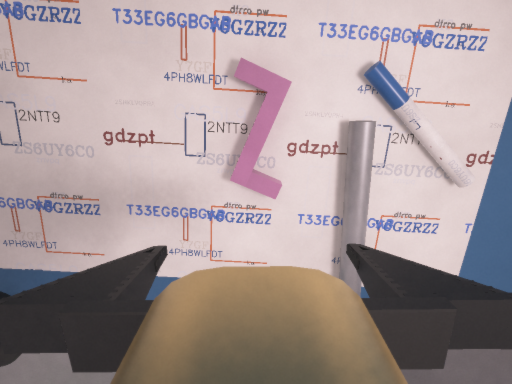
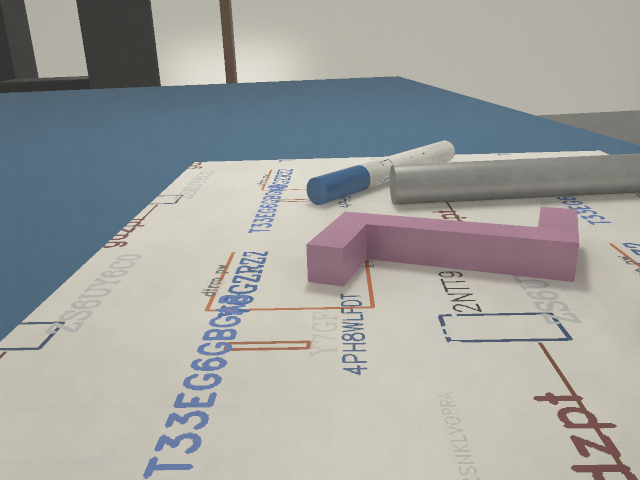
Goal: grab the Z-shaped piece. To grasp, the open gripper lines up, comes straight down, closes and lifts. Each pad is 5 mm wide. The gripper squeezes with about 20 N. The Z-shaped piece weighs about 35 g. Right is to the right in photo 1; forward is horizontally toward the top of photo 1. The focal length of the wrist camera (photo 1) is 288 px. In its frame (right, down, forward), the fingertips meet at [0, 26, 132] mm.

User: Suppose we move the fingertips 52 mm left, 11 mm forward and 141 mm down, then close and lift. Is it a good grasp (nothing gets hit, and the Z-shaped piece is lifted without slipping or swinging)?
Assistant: No
